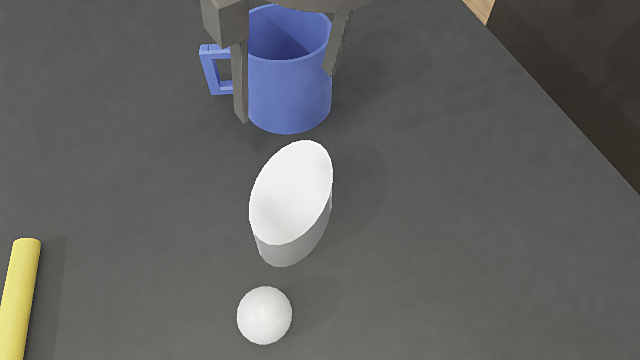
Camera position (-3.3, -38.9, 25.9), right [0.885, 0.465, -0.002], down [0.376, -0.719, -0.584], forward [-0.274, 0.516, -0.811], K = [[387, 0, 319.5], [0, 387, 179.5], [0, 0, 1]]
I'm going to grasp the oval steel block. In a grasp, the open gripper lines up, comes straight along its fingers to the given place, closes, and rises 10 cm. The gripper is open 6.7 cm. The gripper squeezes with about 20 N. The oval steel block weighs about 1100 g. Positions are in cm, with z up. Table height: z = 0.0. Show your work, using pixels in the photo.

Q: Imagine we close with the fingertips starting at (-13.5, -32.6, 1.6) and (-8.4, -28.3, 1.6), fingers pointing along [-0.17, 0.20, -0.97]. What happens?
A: Open fingertips: (229, 267) and (327, 248)
Their height above the table: 1.6 cm
Way in: clear.
The fingers overlap it by 1.8 cm from their tips.
They only catch its edge, so the first finger pushes it aside.
Answer: A finger catches its edge, and pushes it aside.
